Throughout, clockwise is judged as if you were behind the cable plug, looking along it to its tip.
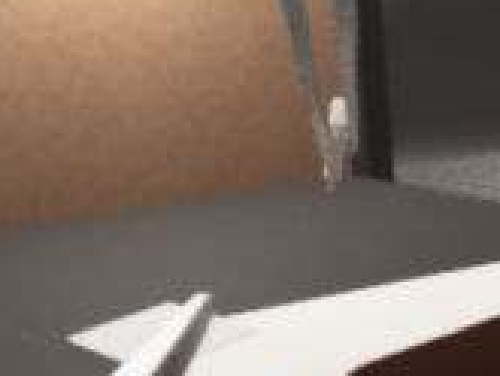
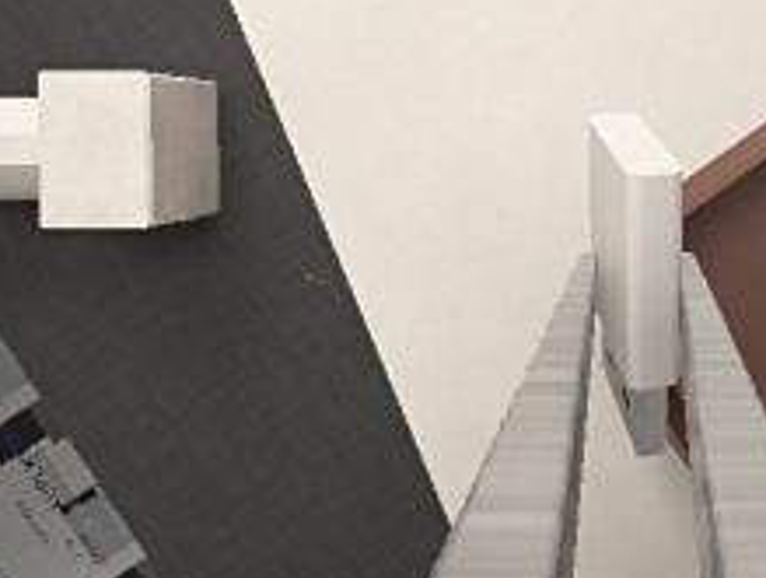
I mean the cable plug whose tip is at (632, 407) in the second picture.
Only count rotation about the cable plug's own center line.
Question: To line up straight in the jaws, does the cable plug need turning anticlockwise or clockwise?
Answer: clockwise
